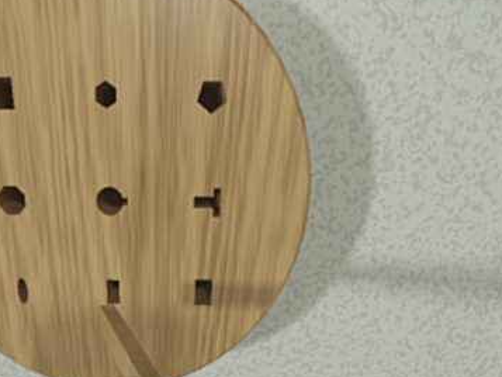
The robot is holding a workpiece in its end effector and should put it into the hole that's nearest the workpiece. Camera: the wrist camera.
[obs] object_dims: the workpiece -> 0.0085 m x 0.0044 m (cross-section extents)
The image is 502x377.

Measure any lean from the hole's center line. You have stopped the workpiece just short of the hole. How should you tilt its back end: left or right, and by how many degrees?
Left, 15°
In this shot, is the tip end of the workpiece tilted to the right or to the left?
It's tilted to the left.
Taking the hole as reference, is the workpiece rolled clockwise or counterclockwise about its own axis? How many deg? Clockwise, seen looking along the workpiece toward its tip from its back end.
0°
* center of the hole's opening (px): [113, 291]
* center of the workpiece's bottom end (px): [107, 318]
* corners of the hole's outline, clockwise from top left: [106, 279], [119, 279], [120, 303], [107, 303]
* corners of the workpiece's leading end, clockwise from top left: [99, 305], [113, 304], [114, 330], [100, 331]
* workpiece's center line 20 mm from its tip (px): [119, 340]
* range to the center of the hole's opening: 19.9 cm
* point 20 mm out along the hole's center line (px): [108, 308]
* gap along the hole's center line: 31.8 mm
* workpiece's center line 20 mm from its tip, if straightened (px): [100, 340]
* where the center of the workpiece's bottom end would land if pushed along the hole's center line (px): [115, 290]
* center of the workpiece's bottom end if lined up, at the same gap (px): [105, 319]
